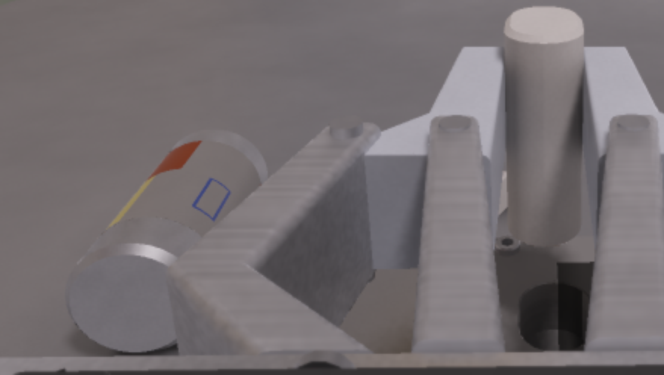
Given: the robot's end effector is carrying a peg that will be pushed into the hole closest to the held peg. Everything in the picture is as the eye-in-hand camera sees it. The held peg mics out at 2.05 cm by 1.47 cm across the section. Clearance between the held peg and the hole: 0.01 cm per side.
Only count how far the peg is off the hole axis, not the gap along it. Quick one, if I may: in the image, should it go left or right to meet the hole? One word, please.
right
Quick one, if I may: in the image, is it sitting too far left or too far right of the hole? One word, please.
left
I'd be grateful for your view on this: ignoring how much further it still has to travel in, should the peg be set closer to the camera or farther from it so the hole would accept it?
closer
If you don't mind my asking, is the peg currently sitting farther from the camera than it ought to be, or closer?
farther
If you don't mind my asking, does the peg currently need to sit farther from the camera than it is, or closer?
closer
